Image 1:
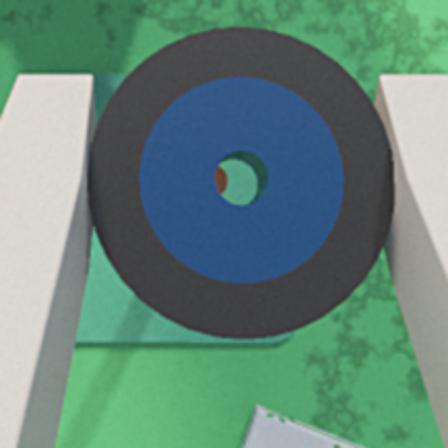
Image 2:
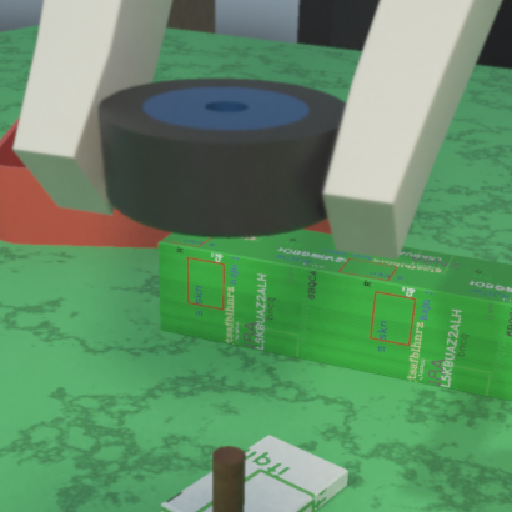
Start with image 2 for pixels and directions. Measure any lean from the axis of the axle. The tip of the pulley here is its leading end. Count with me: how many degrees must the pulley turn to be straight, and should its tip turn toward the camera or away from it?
2 degrees, toward the camera.
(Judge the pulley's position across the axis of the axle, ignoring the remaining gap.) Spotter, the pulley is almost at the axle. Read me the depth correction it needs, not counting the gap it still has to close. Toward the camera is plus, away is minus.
+1.3 mm
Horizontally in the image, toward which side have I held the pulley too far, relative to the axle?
The left.
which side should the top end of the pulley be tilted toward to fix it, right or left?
right
